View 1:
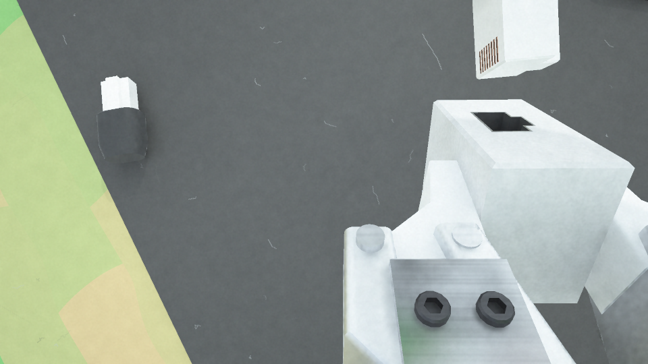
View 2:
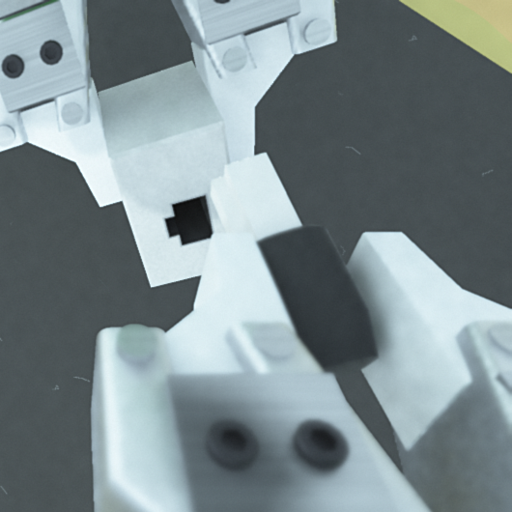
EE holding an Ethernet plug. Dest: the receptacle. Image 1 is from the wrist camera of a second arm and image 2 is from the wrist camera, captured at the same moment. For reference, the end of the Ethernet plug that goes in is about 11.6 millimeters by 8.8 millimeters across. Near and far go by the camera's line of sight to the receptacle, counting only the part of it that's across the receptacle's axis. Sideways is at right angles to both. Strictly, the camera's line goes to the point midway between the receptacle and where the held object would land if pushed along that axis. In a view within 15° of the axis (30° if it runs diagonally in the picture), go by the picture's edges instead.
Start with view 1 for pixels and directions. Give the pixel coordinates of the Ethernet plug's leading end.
[512, 69]
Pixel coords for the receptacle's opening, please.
[499, 121]
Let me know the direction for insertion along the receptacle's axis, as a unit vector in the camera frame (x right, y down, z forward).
[0.01, 0.88, 0.47]
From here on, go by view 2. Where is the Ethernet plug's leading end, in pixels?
[242, 177]
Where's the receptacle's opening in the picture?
[193, 221]
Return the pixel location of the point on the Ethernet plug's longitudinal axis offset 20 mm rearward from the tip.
[290, 281]
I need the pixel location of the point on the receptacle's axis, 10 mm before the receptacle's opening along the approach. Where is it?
[203, 251]
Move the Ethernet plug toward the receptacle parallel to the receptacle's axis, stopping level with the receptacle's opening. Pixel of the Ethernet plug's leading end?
[221, 135]
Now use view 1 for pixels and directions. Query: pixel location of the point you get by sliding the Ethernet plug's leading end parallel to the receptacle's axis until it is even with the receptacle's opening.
[492, 157]
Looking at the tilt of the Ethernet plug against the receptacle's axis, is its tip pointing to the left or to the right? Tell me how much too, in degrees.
right, 14 degrees
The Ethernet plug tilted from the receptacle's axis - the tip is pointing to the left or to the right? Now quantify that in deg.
right, 14 degrees
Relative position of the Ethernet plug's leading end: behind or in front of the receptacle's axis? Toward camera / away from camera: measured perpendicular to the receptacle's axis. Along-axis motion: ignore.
in front
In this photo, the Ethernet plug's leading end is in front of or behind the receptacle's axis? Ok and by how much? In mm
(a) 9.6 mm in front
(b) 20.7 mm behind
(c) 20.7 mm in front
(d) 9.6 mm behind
c
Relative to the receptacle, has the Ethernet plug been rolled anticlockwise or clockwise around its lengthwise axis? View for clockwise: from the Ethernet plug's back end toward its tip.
clockwise
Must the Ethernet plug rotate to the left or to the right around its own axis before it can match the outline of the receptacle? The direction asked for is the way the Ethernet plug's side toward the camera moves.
right
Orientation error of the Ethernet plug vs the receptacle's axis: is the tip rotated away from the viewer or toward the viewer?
toward
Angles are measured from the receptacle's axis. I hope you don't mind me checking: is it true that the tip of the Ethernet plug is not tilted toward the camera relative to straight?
No
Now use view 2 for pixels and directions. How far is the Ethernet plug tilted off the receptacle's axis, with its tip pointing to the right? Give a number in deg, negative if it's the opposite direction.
-1
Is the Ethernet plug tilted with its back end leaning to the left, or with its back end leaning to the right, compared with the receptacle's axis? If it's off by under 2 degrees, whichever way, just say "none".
none
